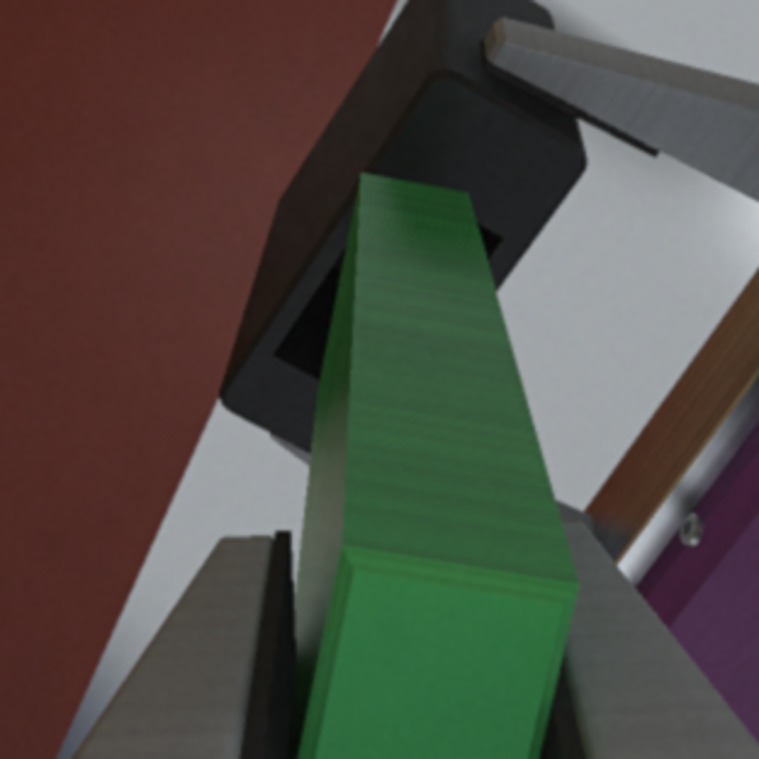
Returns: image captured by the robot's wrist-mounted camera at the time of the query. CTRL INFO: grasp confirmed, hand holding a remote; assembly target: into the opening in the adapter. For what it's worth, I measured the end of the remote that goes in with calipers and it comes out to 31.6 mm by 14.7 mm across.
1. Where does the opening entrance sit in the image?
(385, 298)
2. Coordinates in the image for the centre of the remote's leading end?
(392, 291)
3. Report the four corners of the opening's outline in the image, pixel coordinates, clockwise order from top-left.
(393, 174), (504, 238), (378, 412), (272, 355)
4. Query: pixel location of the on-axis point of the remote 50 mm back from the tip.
(398, 465)
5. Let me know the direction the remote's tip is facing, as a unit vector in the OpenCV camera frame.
[-0.04, -0.15, 0.99]
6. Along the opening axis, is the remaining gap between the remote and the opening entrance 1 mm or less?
No
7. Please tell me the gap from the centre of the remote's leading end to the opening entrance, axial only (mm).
14.5 mm
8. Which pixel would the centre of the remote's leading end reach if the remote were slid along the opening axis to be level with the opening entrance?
(397, 241)
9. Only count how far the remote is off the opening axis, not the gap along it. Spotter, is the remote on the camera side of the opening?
Yes
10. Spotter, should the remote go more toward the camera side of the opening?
No
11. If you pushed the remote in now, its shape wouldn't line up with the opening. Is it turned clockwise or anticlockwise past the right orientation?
It's turned anticlockwise past it.
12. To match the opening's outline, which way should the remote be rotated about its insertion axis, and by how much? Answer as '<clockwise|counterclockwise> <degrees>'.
clockwise 20
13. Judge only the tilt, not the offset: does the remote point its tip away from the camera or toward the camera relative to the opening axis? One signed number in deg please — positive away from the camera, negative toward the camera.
11
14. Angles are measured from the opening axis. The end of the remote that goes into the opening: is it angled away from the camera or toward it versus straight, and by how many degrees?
Away from the camera, 11°
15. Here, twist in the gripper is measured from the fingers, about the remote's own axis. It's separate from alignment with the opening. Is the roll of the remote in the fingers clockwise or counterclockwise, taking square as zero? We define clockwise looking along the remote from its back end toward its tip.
Clockwise
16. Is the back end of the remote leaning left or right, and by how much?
Right, 3°
